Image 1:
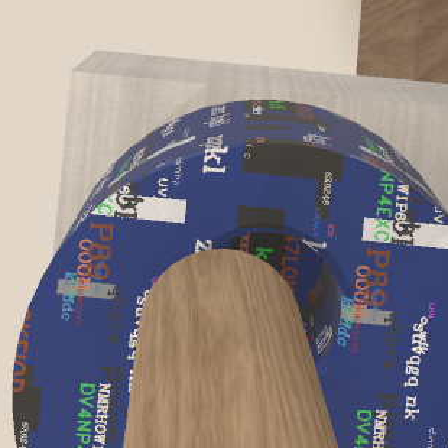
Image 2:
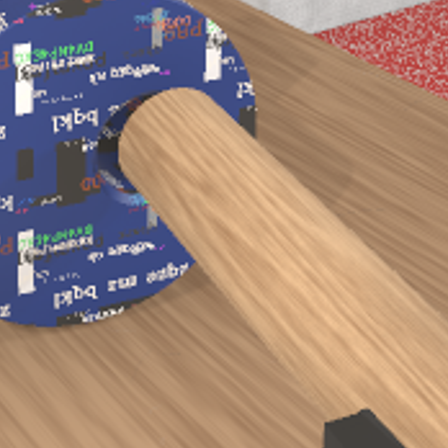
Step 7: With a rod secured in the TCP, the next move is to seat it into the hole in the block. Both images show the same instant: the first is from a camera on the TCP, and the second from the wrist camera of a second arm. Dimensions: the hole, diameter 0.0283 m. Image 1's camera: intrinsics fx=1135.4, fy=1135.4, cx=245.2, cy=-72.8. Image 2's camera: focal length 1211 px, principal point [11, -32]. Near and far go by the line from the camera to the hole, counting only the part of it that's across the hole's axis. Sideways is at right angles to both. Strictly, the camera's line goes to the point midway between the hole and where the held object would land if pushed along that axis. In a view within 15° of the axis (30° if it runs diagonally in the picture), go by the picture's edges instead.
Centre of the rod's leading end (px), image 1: [220, 329]
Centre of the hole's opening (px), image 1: [264, 311]
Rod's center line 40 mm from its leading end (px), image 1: [227, 433]
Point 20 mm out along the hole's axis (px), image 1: [266, 352]
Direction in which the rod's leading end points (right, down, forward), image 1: [-0.05, 0.00, 1.00]
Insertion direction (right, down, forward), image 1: [0.00, 0.00, 1.00]
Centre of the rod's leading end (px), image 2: [170, 139]
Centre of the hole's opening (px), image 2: [150, 148]
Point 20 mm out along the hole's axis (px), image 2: [187, 186]
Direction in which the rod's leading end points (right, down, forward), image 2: [-0.34, -0.36, 0.87]
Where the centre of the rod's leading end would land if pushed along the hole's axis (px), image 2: [150, 120]
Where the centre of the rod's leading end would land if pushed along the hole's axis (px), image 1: [221, 308]

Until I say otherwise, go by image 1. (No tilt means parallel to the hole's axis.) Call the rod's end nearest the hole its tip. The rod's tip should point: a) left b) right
b

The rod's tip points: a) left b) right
a

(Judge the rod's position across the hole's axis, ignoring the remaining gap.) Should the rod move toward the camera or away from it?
away

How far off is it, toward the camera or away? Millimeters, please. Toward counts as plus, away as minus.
+1 mm

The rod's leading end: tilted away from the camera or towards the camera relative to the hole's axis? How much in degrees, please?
0 degrees

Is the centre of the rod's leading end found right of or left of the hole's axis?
Left

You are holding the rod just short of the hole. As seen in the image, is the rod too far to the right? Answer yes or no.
No

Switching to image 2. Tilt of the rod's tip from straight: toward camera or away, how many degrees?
Toward, 2°

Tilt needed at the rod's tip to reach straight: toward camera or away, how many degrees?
Away, 2°
